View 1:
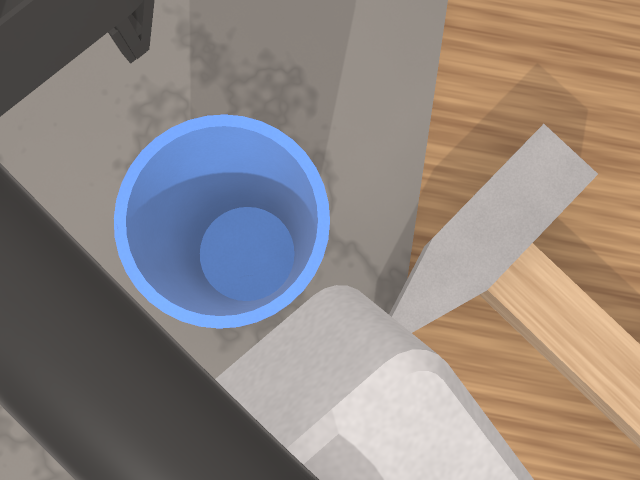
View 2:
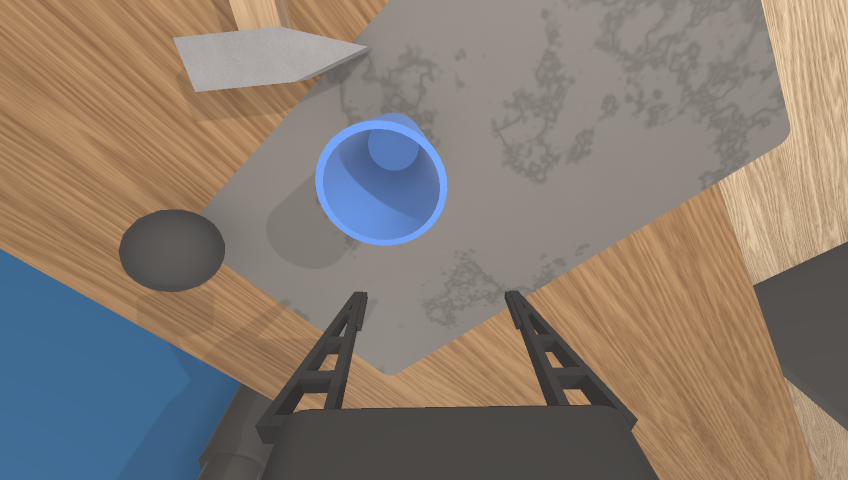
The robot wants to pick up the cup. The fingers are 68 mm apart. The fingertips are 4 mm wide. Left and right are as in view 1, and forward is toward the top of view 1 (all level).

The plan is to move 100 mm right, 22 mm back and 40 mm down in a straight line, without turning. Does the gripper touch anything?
Yes
